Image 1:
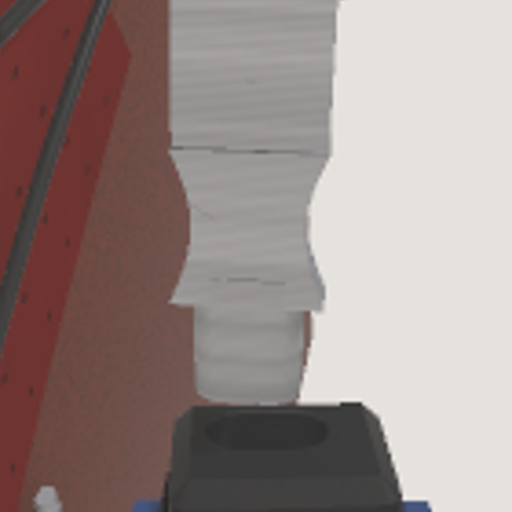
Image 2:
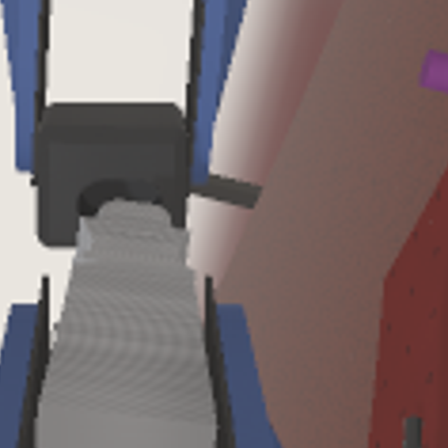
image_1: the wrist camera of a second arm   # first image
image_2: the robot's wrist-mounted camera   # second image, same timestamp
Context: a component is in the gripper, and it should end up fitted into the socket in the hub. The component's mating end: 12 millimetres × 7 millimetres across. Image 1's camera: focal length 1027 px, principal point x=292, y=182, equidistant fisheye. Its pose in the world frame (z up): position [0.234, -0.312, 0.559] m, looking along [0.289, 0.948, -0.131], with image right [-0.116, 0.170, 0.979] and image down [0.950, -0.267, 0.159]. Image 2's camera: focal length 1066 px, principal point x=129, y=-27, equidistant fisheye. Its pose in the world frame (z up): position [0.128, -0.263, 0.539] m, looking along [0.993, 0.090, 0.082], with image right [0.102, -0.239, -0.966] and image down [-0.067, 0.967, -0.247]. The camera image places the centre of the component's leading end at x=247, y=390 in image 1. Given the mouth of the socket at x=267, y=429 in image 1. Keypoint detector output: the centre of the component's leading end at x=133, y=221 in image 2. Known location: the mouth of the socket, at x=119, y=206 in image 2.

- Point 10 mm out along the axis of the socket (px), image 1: x=268, y=350
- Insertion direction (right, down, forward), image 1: [-0.01, 0.96, 0.27]
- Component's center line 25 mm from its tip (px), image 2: x=131, y=278
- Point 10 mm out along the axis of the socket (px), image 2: x=119, y=226
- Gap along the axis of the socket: 5 mm
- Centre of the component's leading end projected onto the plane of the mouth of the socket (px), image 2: x=133, y=212
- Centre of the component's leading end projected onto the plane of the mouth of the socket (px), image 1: x=248, y=424

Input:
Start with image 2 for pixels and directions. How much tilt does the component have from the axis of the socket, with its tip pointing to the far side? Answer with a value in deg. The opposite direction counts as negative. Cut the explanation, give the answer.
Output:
+0.4

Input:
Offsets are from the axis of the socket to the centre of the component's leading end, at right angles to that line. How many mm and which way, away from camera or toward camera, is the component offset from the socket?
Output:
1 mm away from the camera.

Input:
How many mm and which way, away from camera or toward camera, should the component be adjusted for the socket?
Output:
1 mm toward the camera.

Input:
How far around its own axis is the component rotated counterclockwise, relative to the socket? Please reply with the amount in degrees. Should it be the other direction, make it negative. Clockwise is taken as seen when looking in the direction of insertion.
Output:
-7.2

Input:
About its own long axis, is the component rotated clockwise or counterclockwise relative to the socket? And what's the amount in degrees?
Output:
7.2 deg clockwise

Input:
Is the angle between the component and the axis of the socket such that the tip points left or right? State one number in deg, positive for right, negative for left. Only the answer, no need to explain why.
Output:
+1.0

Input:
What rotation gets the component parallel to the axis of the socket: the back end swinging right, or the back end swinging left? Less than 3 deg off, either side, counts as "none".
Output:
none

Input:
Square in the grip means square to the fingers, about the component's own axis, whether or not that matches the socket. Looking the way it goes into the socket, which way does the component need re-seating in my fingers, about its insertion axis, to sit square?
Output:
Counterclockwise

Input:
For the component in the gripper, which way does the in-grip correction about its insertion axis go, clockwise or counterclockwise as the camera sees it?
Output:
counterclockwise
